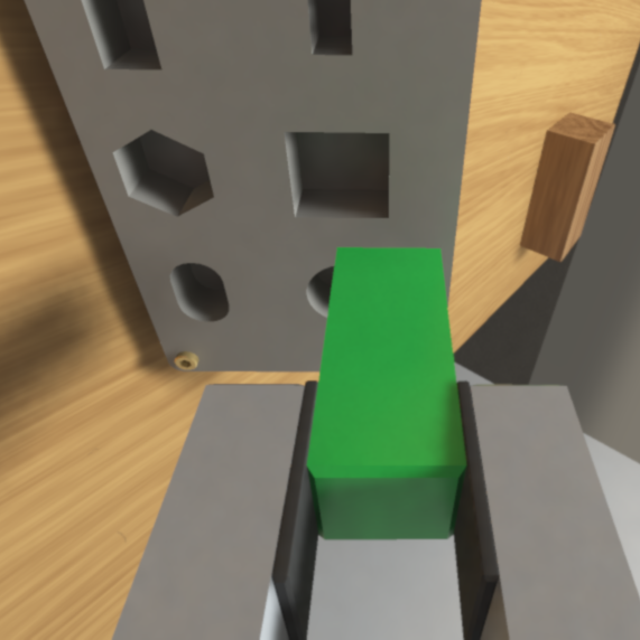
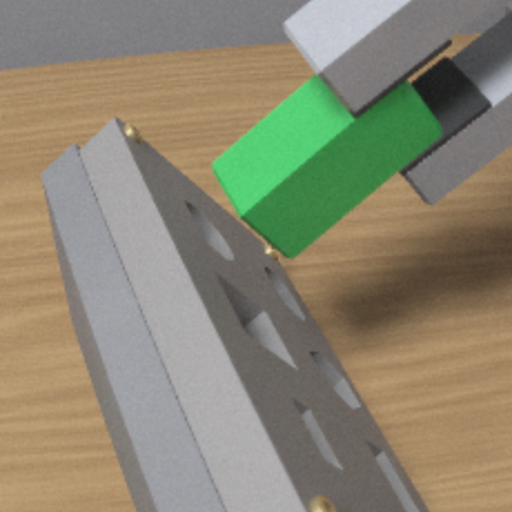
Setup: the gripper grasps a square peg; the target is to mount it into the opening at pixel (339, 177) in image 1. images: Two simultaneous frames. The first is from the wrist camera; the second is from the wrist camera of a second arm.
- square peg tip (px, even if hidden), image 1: (388, 282)
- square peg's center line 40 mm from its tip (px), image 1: (386, 480)
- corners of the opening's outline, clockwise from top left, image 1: (283, 131), (389, 133), (388, 218), (295, 217)
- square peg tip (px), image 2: (248, 214)
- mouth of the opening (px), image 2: (256, 320)
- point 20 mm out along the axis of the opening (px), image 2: (327, 262)
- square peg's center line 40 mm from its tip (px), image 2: (390, 94)
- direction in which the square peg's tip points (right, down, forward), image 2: [-0.76, 0.63, 0.18]
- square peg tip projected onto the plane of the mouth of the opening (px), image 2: (204, 252)
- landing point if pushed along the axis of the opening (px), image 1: (389, 241)
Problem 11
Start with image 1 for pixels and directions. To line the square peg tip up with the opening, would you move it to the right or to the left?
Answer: left
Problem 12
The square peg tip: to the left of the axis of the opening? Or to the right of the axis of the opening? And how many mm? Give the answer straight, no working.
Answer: right, 11.4 mm
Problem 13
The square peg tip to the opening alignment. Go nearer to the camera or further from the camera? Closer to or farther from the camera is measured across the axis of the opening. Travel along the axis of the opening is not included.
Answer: nearer
